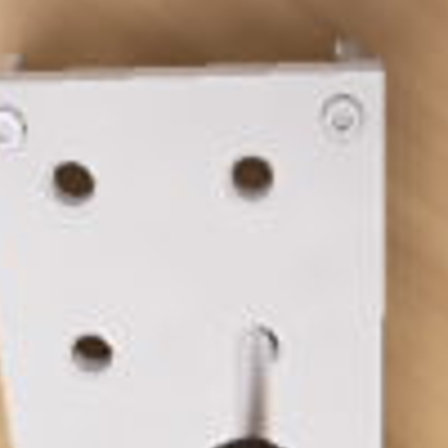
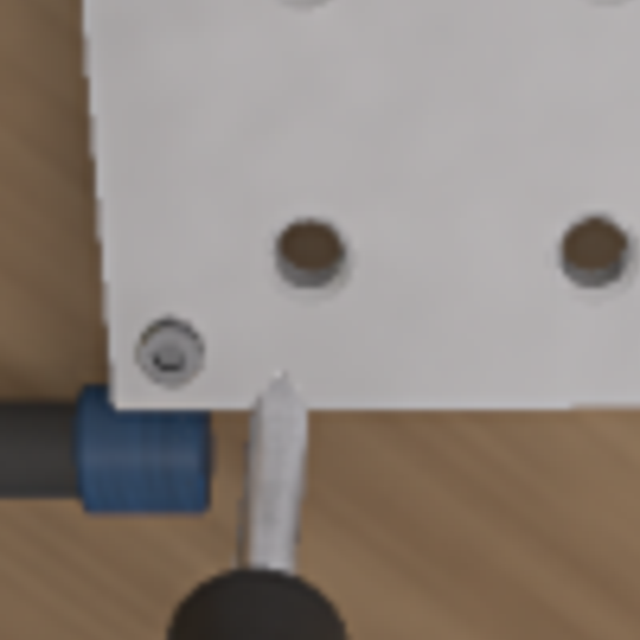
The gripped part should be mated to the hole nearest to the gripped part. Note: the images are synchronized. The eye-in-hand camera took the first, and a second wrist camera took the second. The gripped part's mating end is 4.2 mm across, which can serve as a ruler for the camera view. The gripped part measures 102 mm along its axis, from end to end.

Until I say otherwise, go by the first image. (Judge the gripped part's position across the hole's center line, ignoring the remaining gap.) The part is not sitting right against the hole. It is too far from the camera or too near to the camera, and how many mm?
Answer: Too far from the camera, by 5.0 mm.
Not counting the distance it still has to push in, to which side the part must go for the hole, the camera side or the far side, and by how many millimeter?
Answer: To the camera side, 5.0 mm.
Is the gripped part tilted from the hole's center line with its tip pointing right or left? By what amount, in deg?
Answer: Right, 1.0°
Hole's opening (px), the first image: [252, 180]
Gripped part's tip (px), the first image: [254, 324]
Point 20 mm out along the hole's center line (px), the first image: [252, 235]
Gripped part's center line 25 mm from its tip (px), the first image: [251, 419]
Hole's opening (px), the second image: [308, 258]
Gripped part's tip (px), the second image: [283, 377]
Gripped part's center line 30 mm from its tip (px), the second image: [265, 570]
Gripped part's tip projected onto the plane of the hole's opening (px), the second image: [307, 200]
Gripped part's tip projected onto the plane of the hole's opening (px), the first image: [253, 217]
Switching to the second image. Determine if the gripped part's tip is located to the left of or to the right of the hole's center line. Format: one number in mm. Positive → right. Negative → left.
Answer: -0.7
